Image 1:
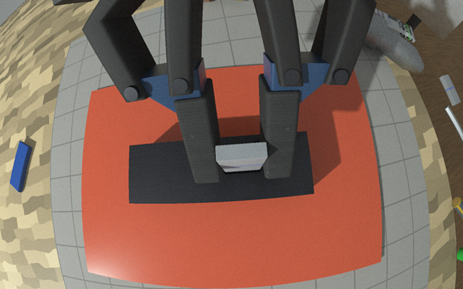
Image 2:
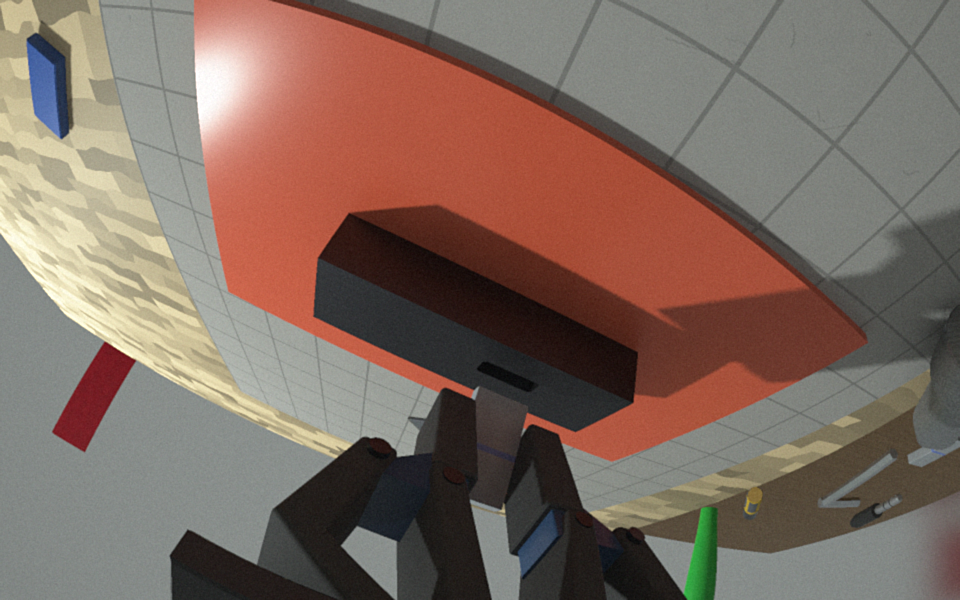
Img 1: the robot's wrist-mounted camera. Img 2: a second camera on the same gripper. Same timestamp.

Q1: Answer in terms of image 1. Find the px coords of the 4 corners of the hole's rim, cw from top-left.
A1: (222, 159), (260, 156), (261, 171), (223, 174)
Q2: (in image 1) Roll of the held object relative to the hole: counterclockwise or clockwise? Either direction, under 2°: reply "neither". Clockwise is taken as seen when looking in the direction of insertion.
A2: neither
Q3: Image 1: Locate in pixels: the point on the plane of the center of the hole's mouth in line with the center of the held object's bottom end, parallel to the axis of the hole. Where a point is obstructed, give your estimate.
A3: (242, 167)
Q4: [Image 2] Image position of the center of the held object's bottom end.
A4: (501, 399)
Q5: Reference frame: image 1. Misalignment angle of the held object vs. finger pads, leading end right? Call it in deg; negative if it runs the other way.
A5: 0
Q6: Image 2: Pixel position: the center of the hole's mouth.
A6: (507, 377)
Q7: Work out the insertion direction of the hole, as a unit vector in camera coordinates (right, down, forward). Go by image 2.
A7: [0.27, -0.77, 0.58]
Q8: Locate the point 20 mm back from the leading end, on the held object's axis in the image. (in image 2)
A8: (483, 460)
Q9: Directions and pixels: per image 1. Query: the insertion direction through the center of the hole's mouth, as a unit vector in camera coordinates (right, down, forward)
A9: [0.07, 0.21, 0.98]
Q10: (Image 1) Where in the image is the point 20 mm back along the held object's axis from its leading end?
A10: (241, 158)
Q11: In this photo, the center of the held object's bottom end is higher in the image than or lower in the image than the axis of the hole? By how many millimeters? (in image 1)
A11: lower, 0.8 mm
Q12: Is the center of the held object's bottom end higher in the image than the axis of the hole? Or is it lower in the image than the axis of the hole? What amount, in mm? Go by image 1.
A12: lower, 0.8 mm
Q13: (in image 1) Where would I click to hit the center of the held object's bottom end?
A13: (242, 165)
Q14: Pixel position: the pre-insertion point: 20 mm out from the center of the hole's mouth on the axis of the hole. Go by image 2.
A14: (490, 436)
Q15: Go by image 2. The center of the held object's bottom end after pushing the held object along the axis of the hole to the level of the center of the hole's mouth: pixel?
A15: (506, 378)
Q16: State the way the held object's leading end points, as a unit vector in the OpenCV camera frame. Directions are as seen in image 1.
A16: [0.07, 0.21, 0.98]
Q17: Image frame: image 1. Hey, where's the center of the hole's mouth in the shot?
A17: (242, 165)
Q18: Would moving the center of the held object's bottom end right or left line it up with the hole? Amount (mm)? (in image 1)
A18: left, 0.2 mm
